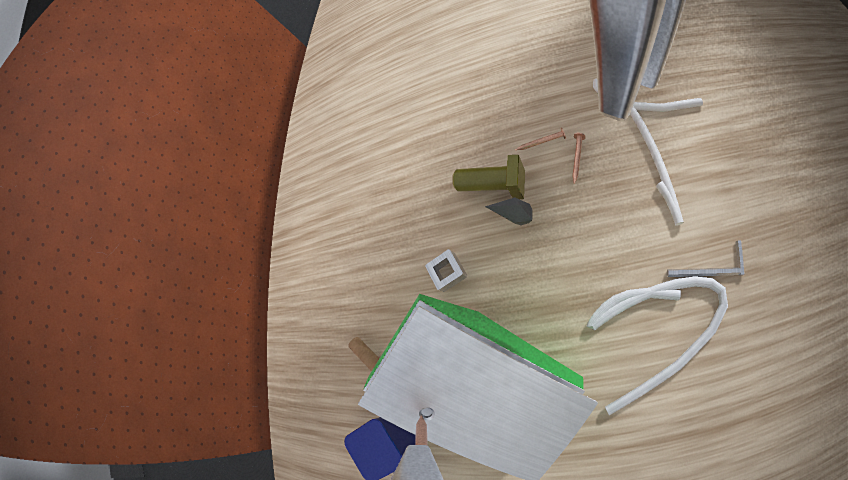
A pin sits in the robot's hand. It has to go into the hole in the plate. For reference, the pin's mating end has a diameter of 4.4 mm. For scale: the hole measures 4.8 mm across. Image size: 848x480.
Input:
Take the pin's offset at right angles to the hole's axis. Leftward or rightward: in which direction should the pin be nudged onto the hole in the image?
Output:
Rightward

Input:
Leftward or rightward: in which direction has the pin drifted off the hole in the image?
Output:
Leftward

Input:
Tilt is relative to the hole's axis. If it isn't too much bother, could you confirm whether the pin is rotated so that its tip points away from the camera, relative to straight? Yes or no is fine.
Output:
No

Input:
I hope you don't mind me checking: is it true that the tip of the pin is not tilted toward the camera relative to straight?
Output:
No

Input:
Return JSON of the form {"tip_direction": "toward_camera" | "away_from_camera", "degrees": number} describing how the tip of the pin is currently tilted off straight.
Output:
{"tip_direction": "toward_camera", "degrees": 8}
